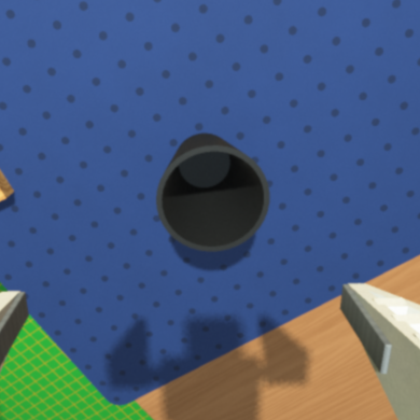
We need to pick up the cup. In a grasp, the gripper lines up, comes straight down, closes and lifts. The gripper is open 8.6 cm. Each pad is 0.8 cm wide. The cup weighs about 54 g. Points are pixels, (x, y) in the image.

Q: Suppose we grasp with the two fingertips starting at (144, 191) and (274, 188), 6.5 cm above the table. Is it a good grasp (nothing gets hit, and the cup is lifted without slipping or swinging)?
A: Yes.
